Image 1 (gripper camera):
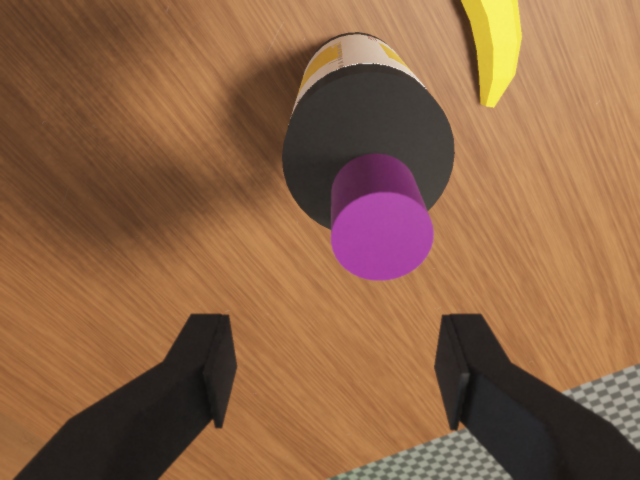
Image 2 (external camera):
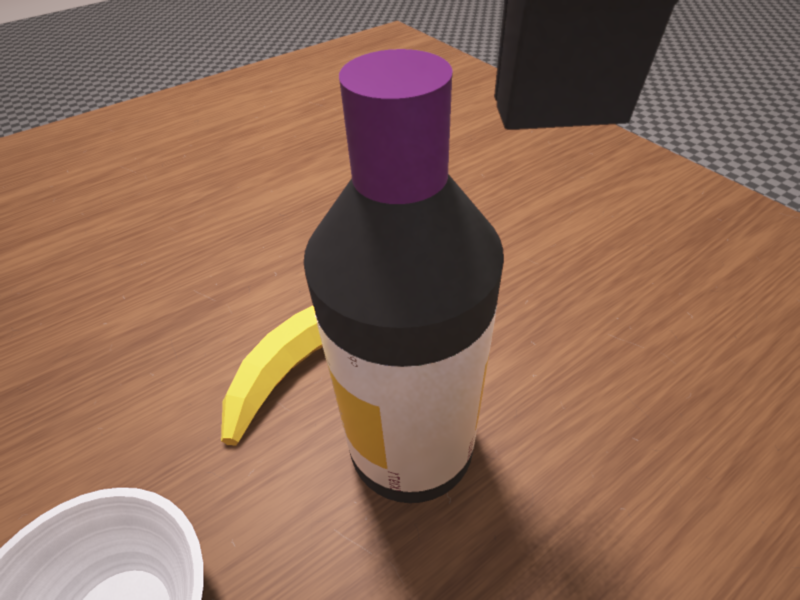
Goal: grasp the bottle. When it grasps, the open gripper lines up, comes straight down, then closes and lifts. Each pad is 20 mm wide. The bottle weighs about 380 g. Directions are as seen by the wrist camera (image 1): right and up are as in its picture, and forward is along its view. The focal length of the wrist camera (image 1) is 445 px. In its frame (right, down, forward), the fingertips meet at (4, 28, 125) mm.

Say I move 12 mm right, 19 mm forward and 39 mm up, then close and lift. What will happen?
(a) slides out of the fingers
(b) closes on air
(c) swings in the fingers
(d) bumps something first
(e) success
e

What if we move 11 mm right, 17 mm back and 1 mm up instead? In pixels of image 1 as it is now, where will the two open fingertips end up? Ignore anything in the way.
(266, 352) and (503, 352)
